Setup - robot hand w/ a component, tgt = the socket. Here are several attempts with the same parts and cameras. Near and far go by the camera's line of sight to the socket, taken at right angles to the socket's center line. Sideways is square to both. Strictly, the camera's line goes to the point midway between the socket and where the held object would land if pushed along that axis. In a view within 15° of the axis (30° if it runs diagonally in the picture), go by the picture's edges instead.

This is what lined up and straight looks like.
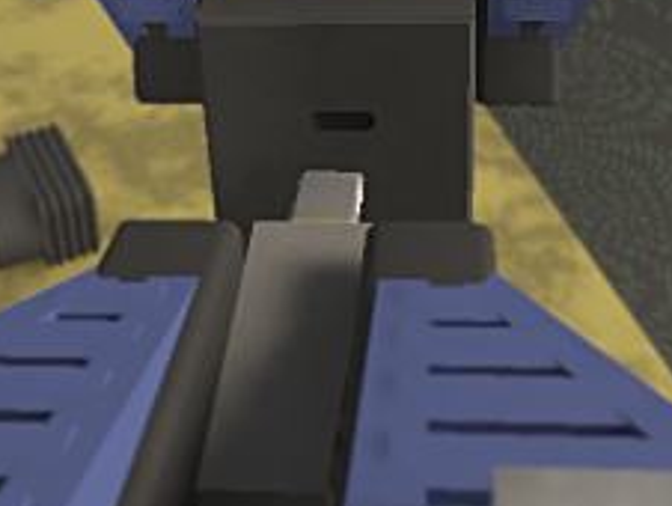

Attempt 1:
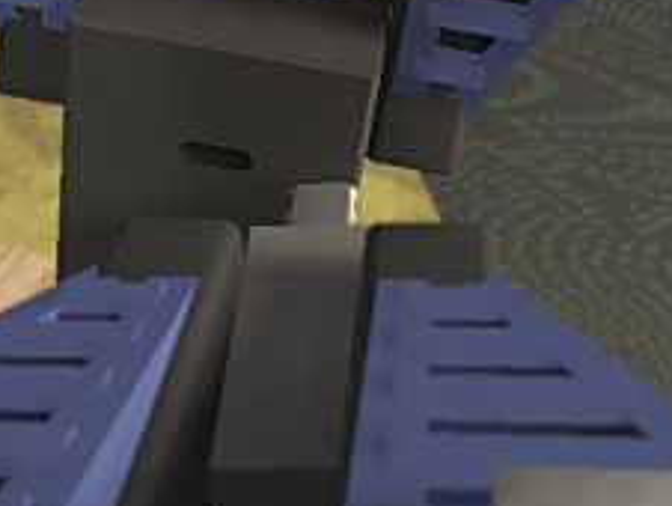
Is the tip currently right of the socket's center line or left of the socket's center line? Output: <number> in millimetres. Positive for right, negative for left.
9.5
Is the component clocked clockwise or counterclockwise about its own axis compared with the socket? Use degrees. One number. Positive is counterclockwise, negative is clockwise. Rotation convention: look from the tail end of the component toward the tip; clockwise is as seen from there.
11
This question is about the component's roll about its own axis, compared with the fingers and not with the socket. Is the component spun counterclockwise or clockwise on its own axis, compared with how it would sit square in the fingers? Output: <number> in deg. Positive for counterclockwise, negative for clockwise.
0
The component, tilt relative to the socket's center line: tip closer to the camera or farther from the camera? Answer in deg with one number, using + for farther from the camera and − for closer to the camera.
5
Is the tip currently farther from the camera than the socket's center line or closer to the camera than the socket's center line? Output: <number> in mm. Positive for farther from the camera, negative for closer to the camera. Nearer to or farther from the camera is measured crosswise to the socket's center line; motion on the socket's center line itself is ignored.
0.0
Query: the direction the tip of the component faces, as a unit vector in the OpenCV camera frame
[0.02, -0.35, 0.94]

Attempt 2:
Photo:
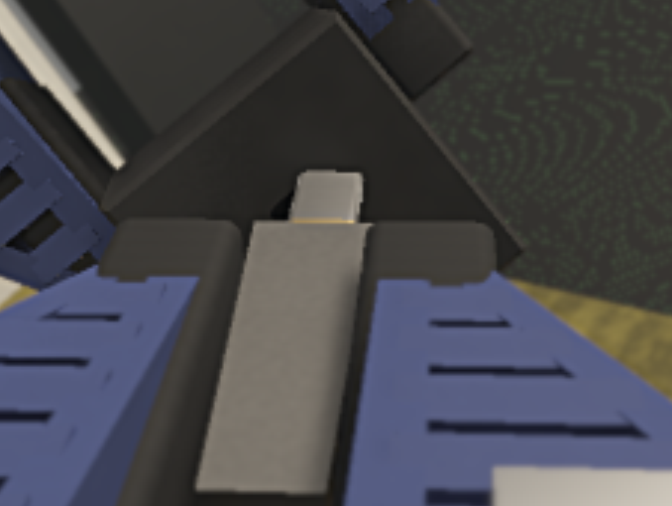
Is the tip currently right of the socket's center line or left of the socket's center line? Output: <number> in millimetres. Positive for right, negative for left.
2.4
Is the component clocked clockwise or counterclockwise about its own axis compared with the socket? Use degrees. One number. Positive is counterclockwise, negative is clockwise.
-37
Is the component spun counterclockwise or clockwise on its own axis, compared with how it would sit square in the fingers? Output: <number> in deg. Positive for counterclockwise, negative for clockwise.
0
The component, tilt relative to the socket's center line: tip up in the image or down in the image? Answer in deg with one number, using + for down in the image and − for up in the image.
-19
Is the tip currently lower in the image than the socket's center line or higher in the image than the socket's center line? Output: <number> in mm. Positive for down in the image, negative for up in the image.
-1.8
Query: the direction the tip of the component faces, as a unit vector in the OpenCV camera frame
[0.06, -0.42, 0.91]

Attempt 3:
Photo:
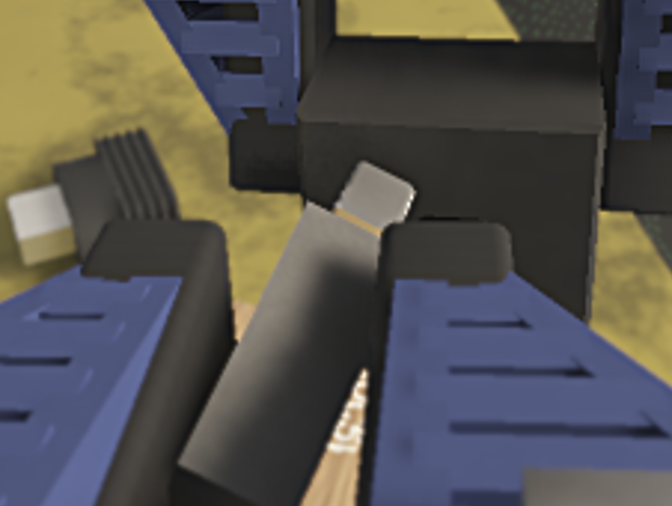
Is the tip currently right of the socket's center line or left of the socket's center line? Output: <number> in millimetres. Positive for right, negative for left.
-6.4
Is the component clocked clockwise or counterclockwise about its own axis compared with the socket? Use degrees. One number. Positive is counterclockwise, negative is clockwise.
-25
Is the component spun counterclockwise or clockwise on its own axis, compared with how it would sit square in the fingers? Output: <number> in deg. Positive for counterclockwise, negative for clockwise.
-24
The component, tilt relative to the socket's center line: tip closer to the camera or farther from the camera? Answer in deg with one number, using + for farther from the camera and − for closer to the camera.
-1
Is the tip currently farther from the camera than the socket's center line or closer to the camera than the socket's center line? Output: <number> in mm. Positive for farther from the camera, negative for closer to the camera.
-4.3
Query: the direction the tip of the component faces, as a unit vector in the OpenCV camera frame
[0.25, -0.42, 0.87]

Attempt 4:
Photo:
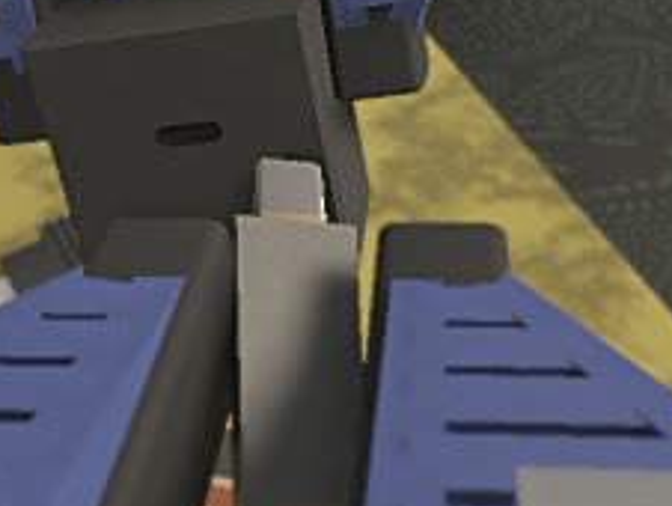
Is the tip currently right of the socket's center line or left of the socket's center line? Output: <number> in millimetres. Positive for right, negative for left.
9.0
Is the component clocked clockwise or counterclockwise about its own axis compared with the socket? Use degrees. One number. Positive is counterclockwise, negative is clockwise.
-20
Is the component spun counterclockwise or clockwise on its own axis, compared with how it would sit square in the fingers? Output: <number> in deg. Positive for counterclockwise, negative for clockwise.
-12
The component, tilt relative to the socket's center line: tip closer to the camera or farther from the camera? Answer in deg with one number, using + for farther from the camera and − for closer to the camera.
-2
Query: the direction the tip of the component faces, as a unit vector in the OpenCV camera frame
[-0.09, -0.48, 0.87]

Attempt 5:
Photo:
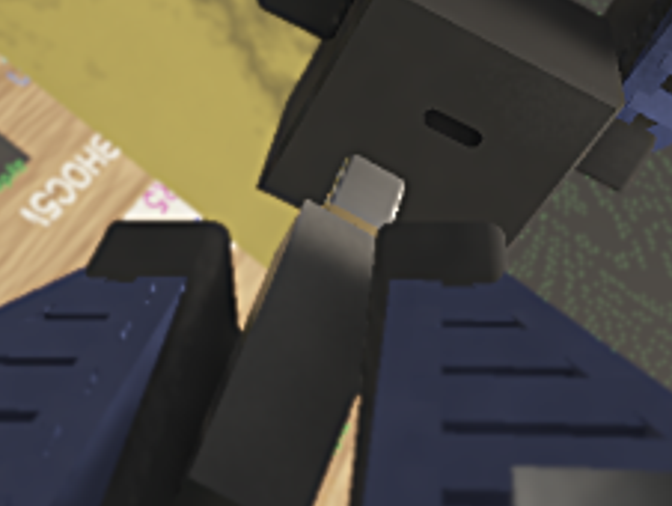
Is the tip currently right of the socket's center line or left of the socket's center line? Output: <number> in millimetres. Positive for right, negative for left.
-6.3
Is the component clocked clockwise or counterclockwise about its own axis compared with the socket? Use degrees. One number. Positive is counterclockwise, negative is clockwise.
1
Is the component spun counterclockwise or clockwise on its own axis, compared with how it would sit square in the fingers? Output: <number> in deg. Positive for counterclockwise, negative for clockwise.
-28
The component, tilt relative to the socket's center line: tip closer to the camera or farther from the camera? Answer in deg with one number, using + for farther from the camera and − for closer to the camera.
2
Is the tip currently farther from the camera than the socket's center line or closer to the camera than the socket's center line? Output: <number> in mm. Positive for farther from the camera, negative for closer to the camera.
-2.4
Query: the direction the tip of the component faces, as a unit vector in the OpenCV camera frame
[0.22, -0.45, 0.86]

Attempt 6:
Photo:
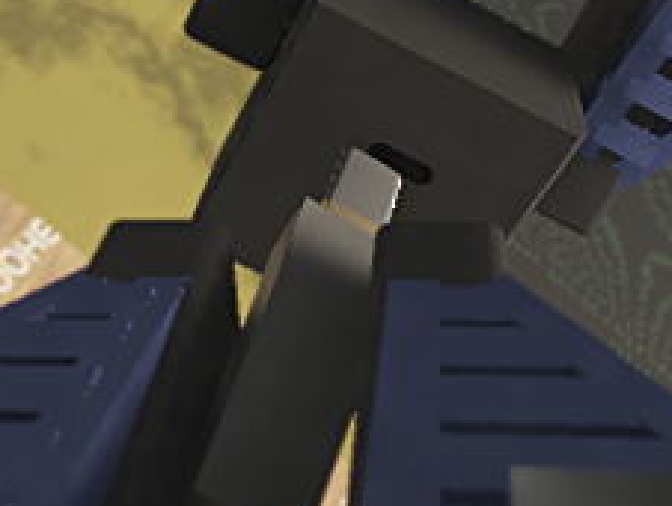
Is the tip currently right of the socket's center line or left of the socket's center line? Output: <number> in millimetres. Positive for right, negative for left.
-2.3
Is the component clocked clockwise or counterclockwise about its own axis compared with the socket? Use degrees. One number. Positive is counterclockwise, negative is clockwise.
-1
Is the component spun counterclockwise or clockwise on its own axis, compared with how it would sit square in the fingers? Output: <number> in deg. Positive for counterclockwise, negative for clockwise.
-31
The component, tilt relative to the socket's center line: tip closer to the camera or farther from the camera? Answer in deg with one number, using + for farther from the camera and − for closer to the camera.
-6
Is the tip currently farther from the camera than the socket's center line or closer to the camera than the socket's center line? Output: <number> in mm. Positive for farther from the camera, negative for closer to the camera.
-0.9
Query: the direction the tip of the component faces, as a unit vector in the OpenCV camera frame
[0.21, -0.49, 0.85]

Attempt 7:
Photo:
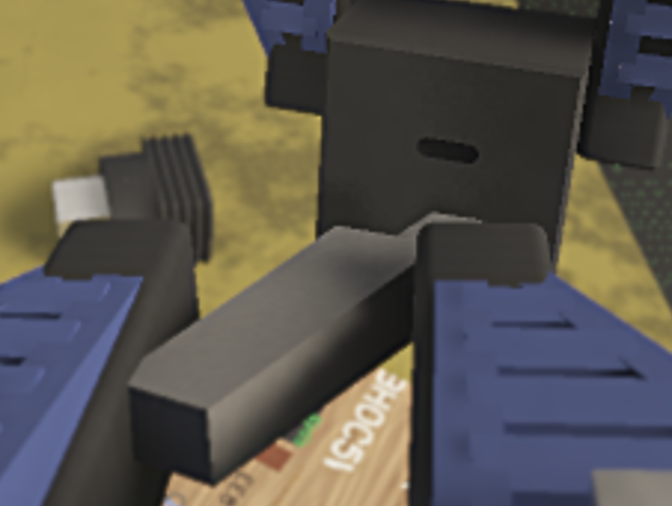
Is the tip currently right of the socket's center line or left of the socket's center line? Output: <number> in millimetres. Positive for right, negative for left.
3.3
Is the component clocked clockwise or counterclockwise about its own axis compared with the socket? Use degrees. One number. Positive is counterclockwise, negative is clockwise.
9
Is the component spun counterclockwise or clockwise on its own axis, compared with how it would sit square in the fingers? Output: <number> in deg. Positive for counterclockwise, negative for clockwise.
1
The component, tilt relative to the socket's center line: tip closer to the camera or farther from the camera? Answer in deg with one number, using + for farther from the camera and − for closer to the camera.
1
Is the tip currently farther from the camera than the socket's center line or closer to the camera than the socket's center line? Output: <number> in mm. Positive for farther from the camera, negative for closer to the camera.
-2.4
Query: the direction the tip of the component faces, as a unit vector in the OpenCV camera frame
[0.51, -0.20, 0.84]
